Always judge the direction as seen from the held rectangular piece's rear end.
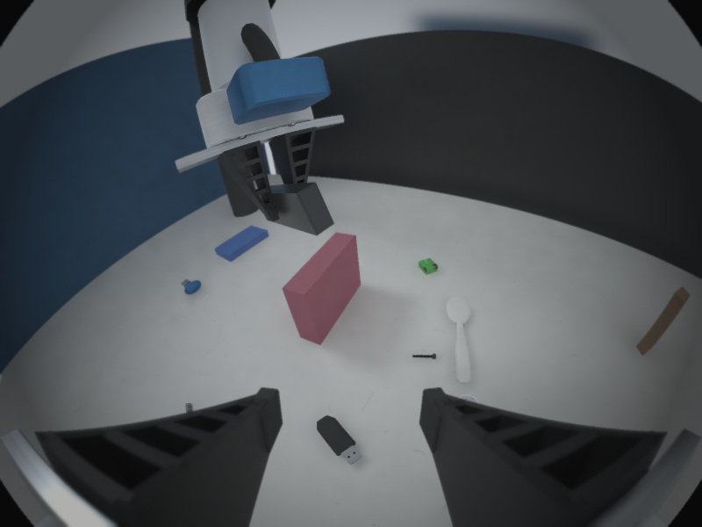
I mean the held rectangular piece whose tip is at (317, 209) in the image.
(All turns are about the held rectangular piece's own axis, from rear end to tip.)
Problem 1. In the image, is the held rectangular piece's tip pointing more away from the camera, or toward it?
toward

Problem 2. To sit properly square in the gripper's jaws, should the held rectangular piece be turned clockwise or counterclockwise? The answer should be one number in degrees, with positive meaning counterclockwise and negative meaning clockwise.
9.9

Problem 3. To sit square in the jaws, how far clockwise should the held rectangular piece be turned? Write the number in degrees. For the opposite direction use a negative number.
-9.9
